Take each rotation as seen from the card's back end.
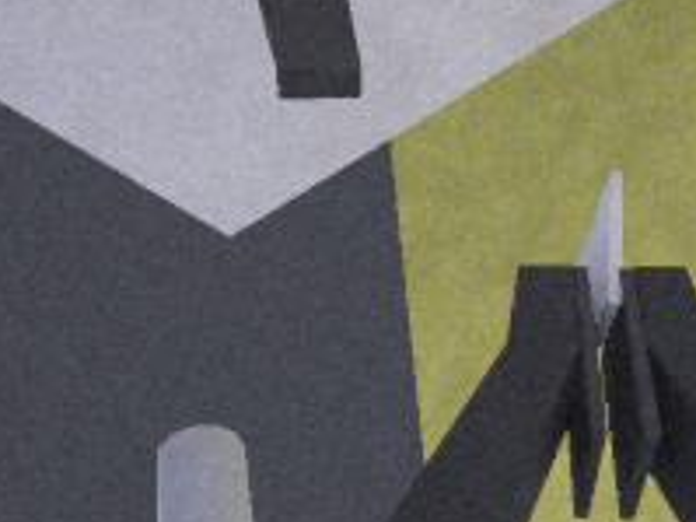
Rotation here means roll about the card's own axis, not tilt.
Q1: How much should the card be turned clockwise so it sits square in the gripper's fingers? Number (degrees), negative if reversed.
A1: -8
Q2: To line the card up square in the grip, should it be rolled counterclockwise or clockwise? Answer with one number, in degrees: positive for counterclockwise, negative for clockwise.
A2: 8
